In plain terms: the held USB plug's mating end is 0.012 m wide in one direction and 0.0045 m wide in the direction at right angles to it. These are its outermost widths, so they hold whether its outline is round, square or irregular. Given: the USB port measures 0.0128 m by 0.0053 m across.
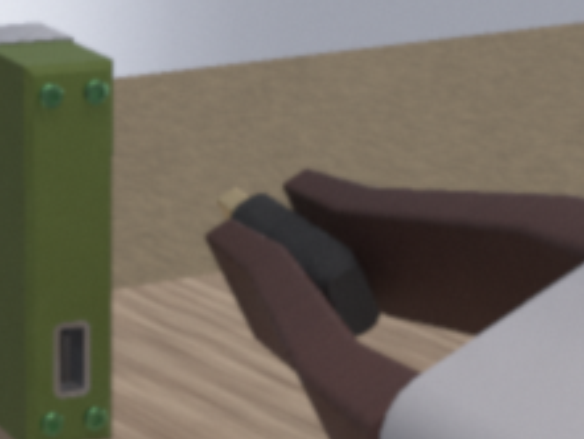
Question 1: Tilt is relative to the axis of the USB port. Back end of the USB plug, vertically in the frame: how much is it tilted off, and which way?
3°, down
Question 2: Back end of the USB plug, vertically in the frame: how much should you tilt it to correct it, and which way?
3°, up
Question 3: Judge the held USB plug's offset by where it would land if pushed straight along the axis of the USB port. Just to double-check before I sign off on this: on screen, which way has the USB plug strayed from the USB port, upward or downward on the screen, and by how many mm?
Upward, 25.0 mm
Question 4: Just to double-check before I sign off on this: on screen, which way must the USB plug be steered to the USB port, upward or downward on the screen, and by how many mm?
Downward, 25.0 mm
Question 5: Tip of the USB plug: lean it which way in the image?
Left
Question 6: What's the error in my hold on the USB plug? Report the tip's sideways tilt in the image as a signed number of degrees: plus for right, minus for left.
2°
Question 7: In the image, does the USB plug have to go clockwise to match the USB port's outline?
Yes.
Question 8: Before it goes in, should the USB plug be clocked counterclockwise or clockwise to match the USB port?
clockwise
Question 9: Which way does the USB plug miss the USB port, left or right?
right
